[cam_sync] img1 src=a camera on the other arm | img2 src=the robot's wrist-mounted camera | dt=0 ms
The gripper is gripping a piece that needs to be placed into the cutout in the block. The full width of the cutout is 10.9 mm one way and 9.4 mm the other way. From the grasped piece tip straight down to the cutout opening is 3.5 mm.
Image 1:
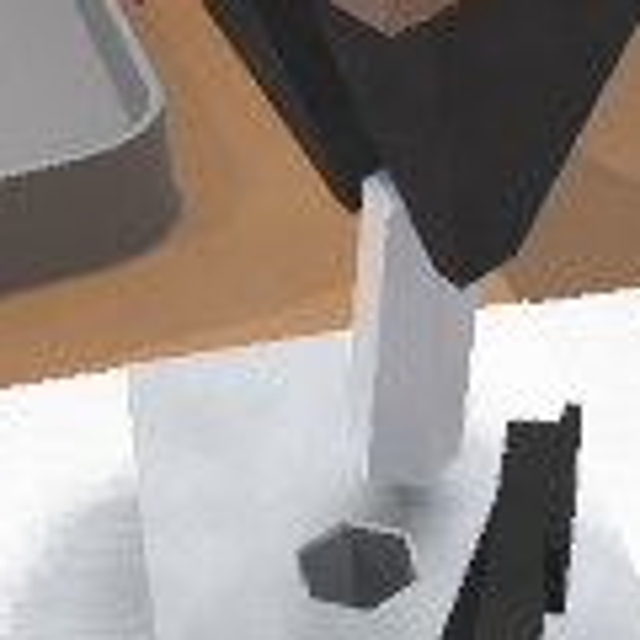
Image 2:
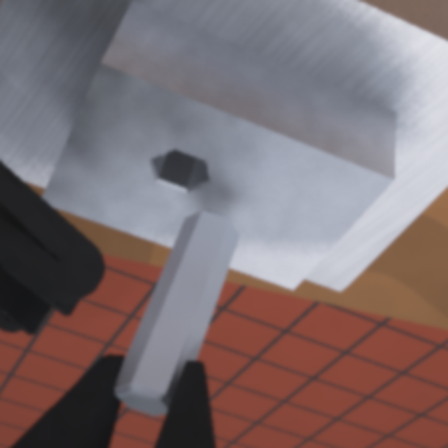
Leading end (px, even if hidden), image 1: [402, 452]
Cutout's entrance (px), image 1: [358, 563]
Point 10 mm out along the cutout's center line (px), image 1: [349, 478]
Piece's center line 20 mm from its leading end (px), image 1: [418, 283]
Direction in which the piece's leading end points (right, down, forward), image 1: [-0.13, 0.71, 0.69]
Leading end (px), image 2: [214, 223]
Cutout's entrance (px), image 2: [180, 171]
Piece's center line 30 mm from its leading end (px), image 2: [145, 399]
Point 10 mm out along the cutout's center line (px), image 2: [165, 220]
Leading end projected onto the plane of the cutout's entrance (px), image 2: [218, 207]
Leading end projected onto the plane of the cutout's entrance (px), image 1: [404, 481]
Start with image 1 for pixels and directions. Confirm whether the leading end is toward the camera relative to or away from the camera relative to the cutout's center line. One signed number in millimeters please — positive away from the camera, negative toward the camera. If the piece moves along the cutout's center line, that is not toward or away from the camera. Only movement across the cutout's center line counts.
+10
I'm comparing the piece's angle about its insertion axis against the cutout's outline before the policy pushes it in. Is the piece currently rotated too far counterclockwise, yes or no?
Yes.
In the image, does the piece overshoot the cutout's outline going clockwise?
No.
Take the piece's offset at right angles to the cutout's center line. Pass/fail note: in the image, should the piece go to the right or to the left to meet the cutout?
To the left
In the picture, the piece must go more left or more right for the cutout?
More left
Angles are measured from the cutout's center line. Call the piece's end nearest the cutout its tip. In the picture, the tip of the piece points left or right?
left
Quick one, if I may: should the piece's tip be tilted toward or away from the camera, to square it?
Toward
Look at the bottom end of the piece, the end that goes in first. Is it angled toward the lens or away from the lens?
away
